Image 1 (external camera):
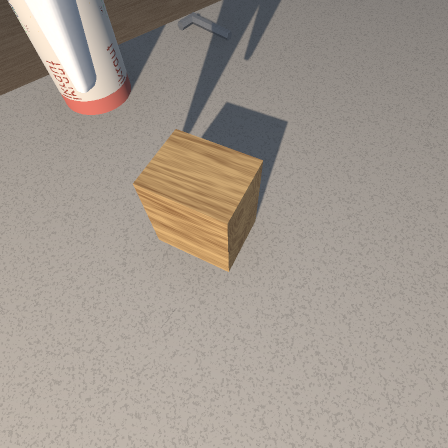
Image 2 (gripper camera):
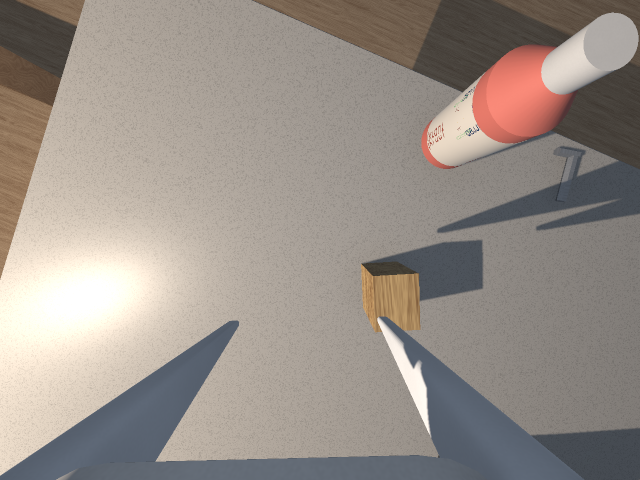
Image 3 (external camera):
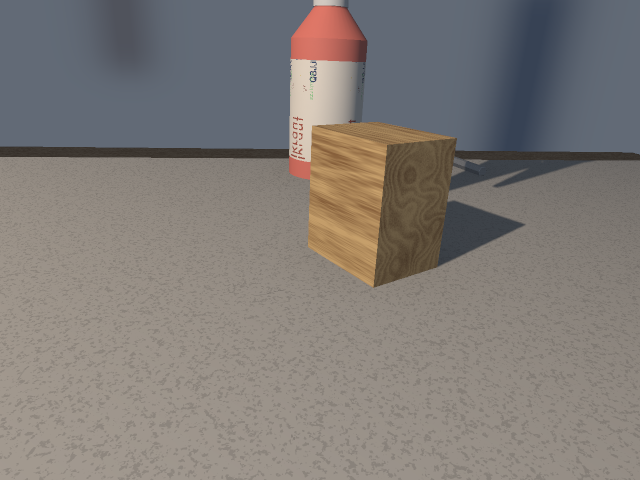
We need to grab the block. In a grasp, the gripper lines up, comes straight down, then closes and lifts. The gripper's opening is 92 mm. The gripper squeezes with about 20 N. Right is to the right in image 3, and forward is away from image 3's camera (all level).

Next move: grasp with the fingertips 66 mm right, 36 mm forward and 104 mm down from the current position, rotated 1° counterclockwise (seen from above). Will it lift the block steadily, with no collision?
Yes.
